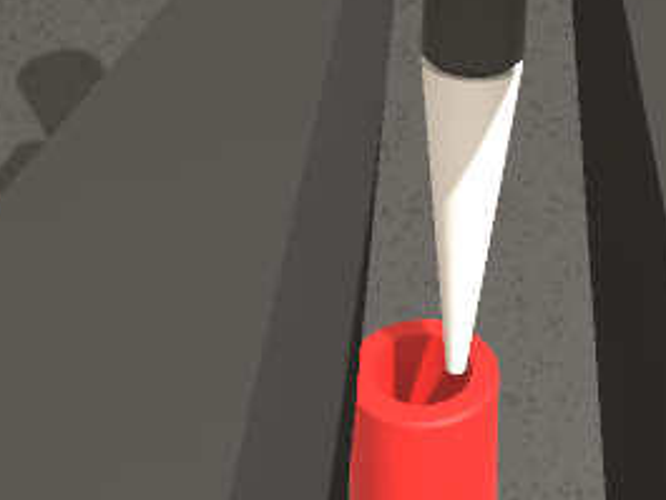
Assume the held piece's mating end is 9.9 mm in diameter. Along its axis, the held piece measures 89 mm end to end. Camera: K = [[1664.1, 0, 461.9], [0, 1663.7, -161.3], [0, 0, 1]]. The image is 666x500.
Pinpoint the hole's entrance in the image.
(422, 368)

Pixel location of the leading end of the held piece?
(455, 368)

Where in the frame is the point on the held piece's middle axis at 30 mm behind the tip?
(469, 101)

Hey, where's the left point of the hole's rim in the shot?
(372, 368)

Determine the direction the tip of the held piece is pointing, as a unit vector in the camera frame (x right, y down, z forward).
[-0.05, 0.96, 0.27]

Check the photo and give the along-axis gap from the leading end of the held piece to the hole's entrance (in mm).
1.3 mm

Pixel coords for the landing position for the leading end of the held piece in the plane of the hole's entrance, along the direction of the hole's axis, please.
(455, 378)

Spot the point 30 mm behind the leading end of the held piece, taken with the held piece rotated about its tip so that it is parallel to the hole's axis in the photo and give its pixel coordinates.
(457, 125)

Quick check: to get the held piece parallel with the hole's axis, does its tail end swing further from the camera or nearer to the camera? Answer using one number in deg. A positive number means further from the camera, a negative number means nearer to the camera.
-9

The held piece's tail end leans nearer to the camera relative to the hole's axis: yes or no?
No

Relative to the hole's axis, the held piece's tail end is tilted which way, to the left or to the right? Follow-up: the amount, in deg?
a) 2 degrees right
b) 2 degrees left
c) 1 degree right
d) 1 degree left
a

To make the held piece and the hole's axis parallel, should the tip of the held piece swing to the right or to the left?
Right

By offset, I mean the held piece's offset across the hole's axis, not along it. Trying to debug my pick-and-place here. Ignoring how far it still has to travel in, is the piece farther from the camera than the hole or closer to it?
Closer

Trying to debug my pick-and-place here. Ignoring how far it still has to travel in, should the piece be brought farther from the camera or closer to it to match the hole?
Farther
